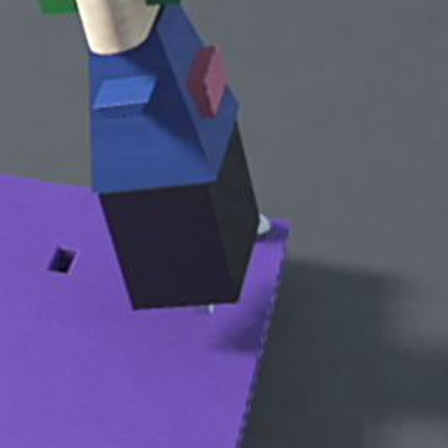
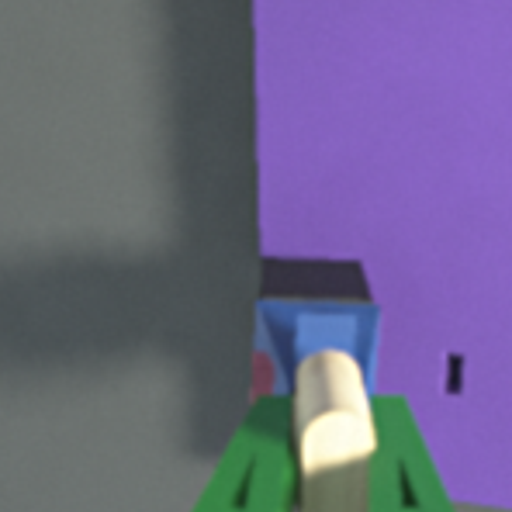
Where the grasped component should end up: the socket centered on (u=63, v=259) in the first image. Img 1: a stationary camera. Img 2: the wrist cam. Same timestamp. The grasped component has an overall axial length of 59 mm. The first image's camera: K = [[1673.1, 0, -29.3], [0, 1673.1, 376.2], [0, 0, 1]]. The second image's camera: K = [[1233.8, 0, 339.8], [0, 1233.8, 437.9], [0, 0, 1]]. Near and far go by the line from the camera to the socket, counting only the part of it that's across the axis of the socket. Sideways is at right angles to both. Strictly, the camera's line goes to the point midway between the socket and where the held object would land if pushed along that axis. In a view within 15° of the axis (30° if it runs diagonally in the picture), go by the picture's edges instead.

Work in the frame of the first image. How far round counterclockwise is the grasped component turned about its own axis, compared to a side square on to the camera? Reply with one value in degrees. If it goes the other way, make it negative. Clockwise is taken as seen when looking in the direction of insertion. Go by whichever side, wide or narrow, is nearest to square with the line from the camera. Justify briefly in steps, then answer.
Across its tip, its midline runs from x=199, y=301 to x=215, y=300
Square to the camera, that would run from x=199, y=302 to x=215, y=298
So it's rolled about 19° clockwise
Final answer: -19

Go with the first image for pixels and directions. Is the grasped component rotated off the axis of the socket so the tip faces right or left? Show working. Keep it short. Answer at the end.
Tip at x=207, y=300
30 mm back along its center line: x=153, y=101
If it were straight, that would be at x=237, y=87
The difference has a component of 82.1 px left
At about 8.41 px/mm, that's 82.1 / 8.41 = 9.8 mm
Its back end leans asin(9.8 / 30) = 19° that way, so its tip points right
Final answer: right

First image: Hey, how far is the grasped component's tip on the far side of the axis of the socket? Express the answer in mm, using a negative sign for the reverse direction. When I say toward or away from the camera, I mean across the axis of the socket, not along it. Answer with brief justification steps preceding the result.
The first image: tip at x=207, y=300, socket at x=63, y=259
The second image: tip at x=306, y=306, socket at x=452, y=375
Let g be the gap along the axis, d the offset away from the first image's camera, and s the offset to the right in the first image
s ≈ 19.7 mm
In the first image it looks -3.9 mm out along the axis: 0.87 g + 0.5 d - 0.02 s = -3.9
In the second image it looks -2.4 mm out along the axis: 0.5 g + 0.81 d + 0.31 s = -2.4
Solving: g = 3.1 mm, d = -12.4 mm
Final answer: -12.4

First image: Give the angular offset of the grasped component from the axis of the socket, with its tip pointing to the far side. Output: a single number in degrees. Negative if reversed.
5

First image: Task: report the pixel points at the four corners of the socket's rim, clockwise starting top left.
x=59, y=246, x=77, y=249, x=67, y=272, x=49, y=269

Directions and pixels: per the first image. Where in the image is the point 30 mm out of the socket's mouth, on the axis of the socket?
x=80, y=56

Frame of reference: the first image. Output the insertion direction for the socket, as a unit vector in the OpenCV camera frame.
[-0.04, 0.83, 0.56]

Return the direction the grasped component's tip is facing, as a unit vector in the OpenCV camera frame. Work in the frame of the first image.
[0.29, 0.77, 0.57]

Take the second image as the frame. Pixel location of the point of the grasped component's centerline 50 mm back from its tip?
x=329, y=458

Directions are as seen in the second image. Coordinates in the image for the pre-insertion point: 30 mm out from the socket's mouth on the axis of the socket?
x=413, y=487

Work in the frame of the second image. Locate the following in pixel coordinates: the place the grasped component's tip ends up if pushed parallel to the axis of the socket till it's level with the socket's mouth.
x=312, y=296

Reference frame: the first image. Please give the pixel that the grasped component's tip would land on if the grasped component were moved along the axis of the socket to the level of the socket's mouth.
x=204, y=322
